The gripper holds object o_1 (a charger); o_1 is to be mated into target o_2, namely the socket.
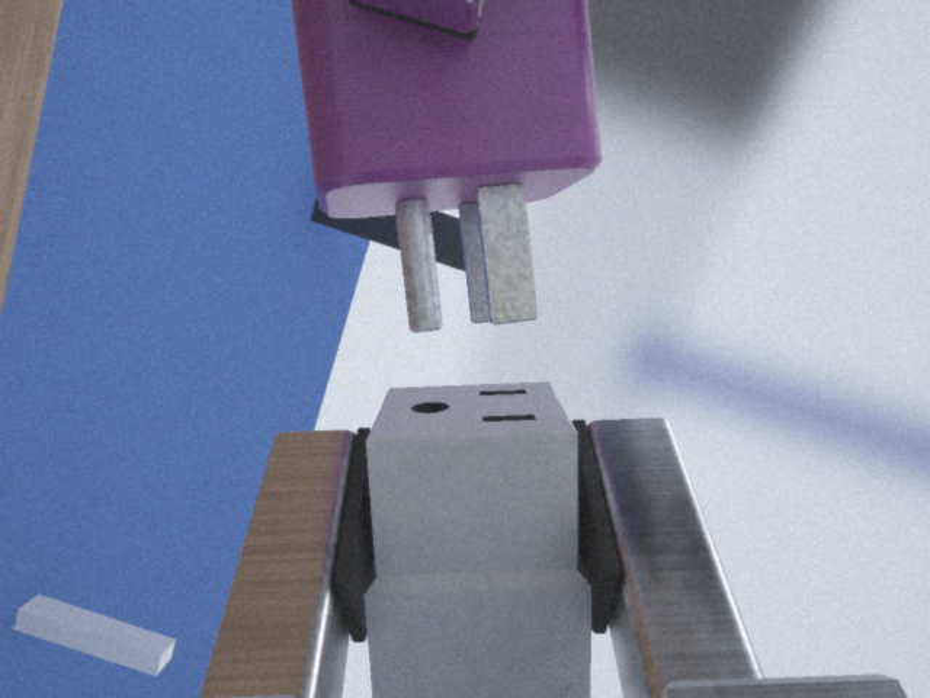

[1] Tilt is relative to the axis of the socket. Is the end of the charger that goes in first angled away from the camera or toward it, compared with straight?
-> toward
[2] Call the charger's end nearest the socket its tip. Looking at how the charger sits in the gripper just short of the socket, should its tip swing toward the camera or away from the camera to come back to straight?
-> Its tip should swing 8° away from the camera.
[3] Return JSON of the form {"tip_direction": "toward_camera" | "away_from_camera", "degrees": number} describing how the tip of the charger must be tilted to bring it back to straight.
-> {"tip_direction": "away_from_camera", "degrees": 8}
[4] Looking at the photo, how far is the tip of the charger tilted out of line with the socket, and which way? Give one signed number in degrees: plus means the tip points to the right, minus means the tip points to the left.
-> 4°
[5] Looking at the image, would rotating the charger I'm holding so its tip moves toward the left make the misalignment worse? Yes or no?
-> No
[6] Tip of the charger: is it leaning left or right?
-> Right.
